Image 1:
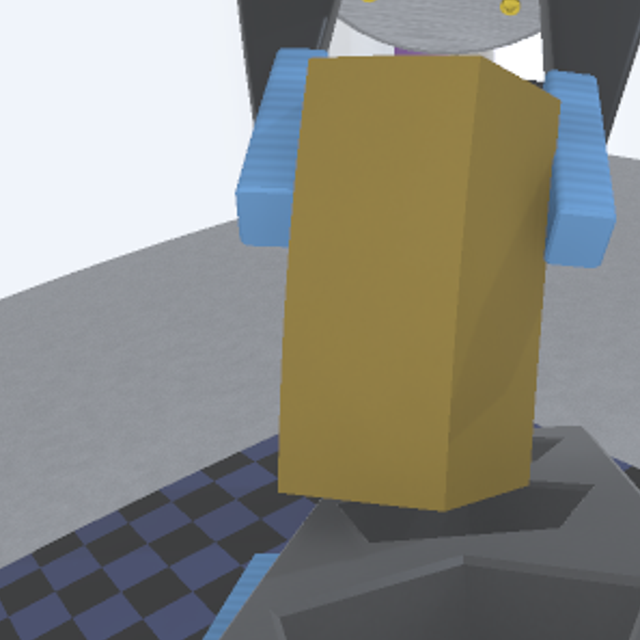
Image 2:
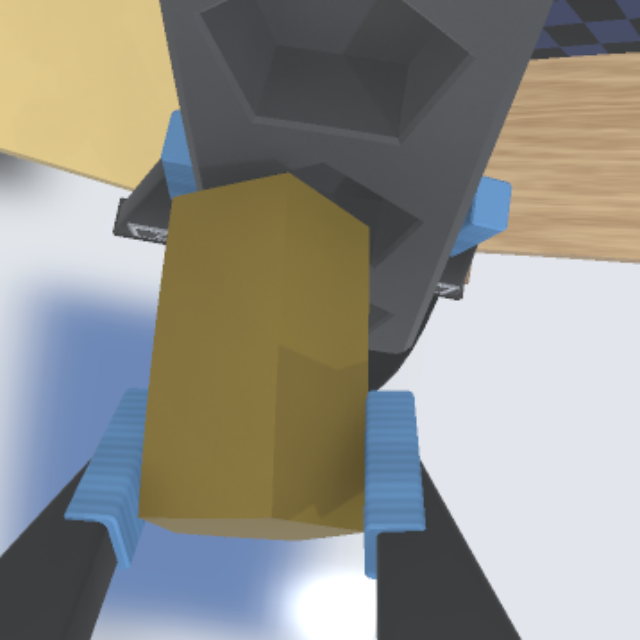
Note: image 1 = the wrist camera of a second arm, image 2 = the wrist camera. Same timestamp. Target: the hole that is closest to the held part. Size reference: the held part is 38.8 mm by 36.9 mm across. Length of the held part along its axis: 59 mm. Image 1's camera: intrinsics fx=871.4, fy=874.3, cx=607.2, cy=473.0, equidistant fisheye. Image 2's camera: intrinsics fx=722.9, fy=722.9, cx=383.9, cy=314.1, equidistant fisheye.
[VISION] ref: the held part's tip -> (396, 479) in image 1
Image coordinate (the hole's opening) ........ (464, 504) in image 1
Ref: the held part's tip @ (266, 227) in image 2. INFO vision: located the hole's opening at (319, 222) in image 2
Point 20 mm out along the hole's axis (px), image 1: (454, 370)
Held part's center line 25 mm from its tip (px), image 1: (405, 312)
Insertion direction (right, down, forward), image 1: [0.05, 0.98, 0.20]
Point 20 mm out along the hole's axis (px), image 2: (302, 311)
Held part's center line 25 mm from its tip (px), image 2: (258, 345)
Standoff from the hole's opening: 4 mm
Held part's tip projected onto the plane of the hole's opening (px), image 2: (270, 209)
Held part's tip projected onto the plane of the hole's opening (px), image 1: (399, 506)
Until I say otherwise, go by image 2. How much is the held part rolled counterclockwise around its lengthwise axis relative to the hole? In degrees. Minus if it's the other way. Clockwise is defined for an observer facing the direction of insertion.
-13
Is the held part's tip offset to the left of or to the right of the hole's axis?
Left
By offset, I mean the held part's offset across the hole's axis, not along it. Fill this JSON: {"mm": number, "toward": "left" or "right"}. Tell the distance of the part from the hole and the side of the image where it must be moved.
{"mm": 10, "toward": "right"}
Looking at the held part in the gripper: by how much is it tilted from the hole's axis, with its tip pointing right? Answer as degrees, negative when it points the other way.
-8
